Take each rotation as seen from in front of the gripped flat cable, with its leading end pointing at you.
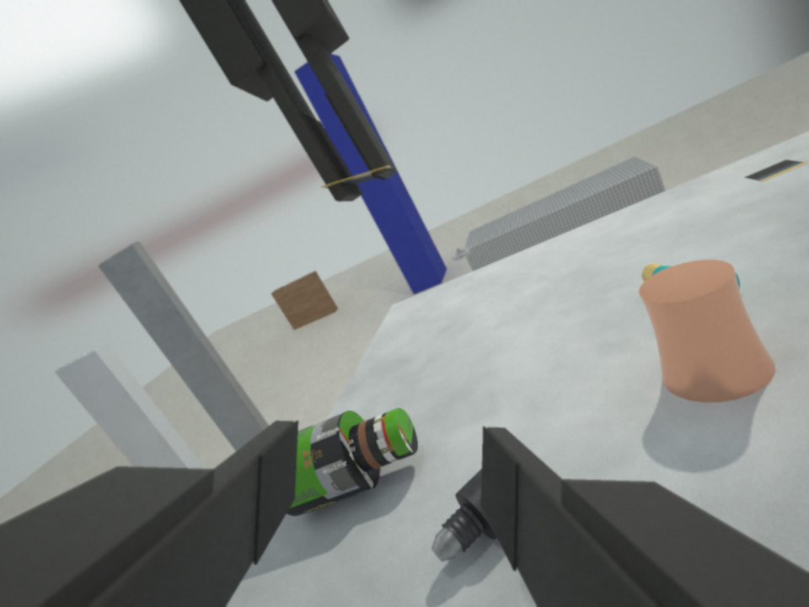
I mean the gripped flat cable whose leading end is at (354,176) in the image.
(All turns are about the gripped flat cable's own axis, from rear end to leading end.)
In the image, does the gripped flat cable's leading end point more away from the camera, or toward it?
Toward
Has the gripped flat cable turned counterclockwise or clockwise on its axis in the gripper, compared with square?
Clockwise
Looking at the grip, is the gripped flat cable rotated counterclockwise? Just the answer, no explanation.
No
